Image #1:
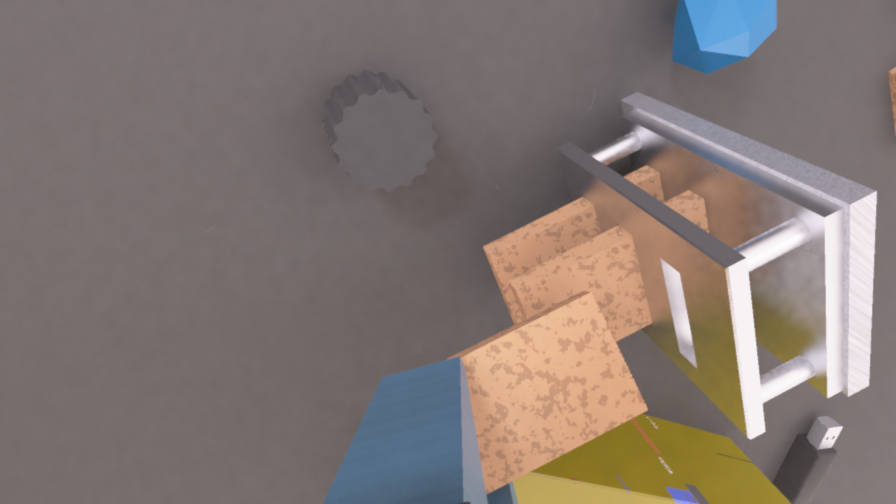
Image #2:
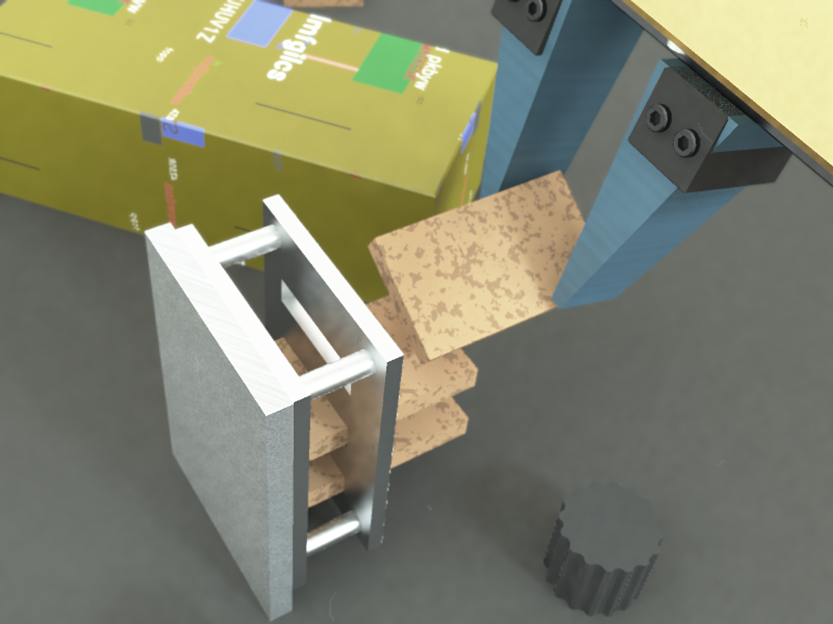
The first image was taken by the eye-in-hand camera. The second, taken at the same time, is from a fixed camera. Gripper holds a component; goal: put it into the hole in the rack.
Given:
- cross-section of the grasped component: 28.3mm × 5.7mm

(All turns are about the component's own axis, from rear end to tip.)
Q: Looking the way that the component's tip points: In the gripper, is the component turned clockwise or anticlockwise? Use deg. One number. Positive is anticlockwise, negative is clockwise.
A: 30.9
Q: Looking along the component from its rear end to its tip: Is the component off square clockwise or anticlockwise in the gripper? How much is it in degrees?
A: Anticlockwise, 30.9°
